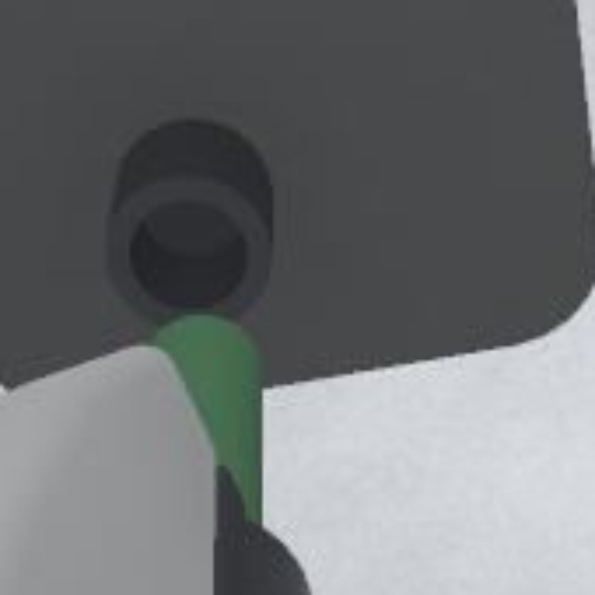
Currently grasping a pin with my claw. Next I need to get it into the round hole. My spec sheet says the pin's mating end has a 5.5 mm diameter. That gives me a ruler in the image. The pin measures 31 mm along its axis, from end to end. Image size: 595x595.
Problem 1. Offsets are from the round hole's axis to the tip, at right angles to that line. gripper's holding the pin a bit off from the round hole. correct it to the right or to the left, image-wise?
to the left
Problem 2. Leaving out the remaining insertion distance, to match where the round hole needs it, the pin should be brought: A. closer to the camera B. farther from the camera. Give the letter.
B
